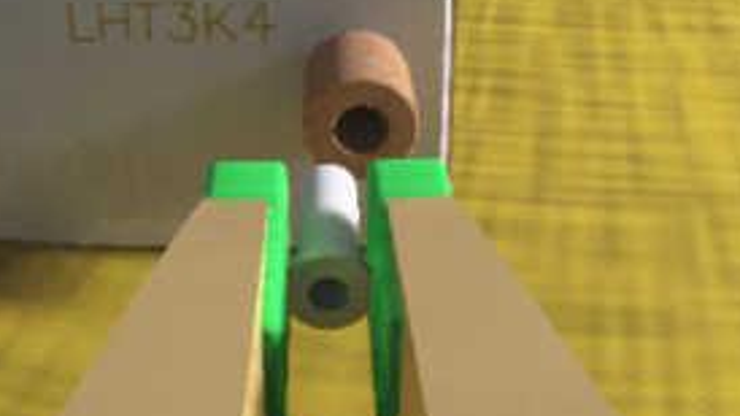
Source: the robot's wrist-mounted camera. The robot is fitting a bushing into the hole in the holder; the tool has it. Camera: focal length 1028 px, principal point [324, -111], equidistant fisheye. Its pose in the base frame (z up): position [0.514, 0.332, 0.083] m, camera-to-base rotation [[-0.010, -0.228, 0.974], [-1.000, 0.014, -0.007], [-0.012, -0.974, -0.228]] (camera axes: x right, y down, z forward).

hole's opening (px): [361, 131]
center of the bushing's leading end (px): [326, 189]
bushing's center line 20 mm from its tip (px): [328, 288]
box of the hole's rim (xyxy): [334, 106, 388, 154]
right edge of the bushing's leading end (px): [355, 187]
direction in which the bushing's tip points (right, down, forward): [-0.01, -0.23, 0.97]
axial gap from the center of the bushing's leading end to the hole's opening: 2.0 cm
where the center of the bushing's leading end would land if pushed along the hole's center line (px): [324, 115]

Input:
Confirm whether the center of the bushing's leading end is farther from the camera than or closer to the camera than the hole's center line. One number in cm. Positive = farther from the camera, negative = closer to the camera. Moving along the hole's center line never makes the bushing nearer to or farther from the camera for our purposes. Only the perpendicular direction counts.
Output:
-0.3

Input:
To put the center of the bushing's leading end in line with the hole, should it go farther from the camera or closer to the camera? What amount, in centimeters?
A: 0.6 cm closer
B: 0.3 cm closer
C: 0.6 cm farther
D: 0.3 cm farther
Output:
D

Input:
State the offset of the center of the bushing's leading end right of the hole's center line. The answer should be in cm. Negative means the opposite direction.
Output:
-0.5

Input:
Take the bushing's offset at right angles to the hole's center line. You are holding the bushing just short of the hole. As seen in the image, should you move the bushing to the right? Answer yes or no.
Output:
Yes

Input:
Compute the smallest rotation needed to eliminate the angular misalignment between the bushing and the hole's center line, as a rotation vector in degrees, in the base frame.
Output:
[0, 0, 0]

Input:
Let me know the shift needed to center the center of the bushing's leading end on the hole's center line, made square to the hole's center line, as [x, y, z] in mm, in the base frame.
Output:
[0.0, -4.9, -2.5]

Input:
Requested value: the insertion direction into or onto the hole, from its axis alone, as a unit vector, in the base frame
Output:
[1.00, 0.00, 0.00]

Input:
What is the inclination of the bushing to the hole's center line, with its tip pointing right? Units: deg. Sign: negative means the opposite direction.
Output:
0
